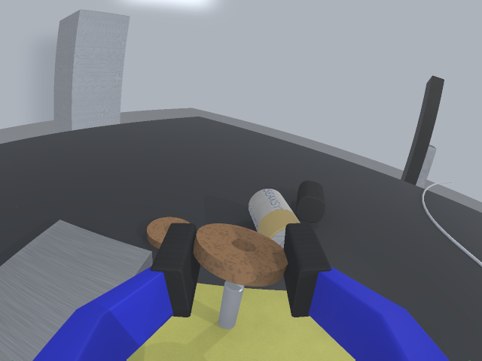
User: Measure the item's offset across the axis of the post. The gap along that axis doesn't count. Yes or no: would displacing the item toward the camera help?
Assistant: No
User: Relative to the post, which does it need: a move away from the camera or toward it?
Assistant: away
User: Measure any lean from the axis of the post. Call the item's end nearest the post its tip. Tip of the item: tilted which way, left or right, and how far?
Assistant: 7° to the left
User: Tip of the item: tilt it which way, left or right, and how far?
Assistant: 7° to the right
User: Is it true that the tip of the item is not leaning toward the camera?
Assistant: No
